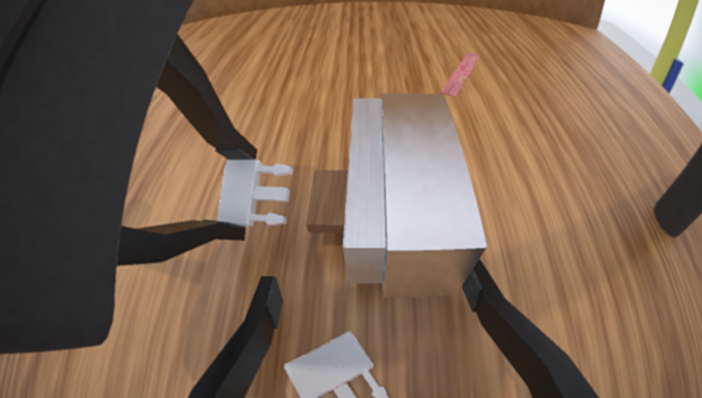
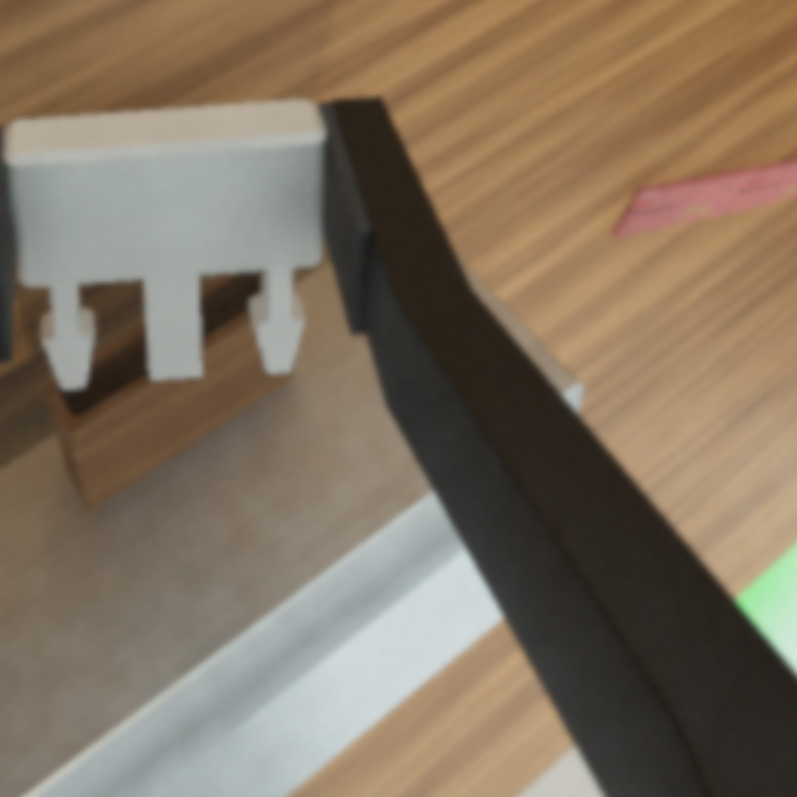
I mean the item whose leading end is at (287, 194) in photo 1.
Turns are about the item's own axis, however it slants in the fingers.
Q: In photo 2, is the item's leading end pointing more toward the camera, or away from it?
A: Away
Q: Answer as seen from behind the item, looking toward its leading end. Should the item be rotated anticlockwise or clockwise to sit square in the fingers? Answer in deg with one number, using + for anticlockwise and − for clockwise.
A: 0
